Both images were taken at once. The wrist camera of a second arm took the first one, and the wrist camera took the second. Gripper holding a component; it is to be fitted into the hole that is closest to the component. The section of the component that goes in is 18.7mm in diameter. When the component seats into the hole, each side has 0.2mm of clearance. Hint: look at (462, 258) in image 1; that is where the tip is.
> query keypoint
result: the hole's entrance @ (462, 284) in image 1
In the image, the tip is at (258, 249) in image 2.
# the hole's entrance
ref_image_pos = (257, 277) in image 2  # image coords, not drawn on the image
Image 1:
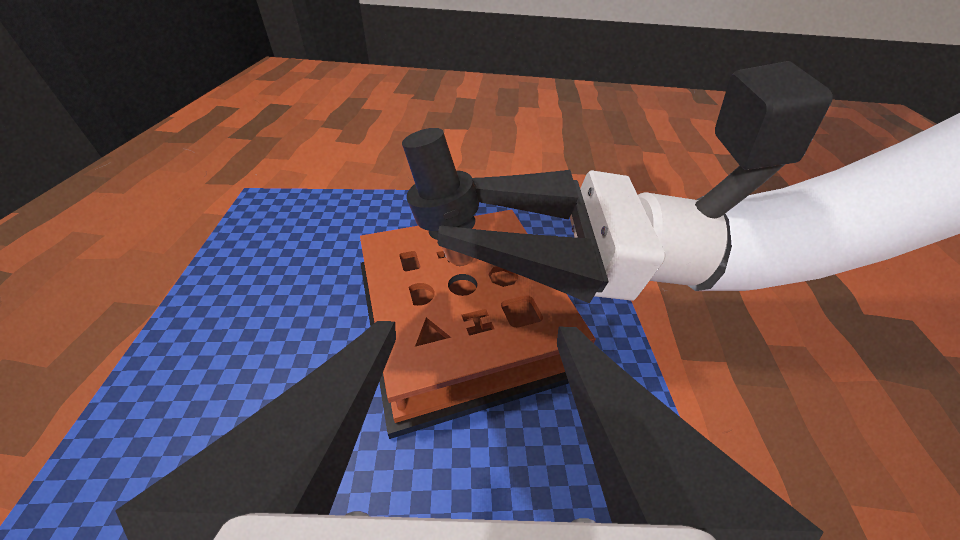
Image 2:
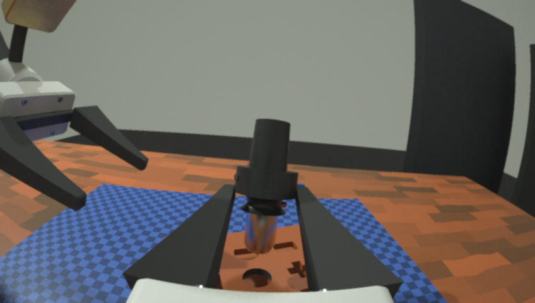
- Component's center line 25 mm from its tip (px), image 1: (451, 225)
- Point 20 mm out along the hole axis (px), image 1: (462, 262)
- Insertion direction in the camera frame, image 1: [-0.04, 0.70, 0.71]
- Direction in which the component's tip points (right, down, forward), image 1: [0.22, 0.72, 0.65]
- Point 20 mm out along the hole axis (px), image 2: (258, 254)
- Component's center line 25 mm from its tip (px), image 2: (263, 210)
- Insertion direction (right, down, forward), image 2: [-0.06, 0.97, 0.23]
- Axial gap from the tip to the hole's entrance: 23.5 mm
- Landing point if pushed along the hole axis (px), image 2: (256, 277)
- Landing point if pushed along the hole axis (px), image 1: (462, 284)

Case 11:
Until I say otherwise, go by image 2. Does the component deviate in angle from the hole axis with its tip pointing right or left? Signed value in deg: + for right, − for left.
-3

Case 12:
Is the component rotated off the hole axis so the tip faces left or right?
Left

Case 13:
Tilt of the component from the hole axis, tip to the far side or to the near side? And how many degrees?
15° to the near side

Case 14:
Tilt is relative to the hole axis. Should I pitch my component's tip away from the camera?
Yes.

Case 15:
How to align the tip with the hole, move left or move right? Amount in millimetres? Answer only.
0.2 mm right

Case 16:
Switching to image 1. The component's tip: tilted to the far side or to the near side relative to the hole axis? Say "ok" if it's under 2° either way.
Near side

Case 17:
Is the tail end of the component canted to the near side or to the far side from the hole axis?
Far side
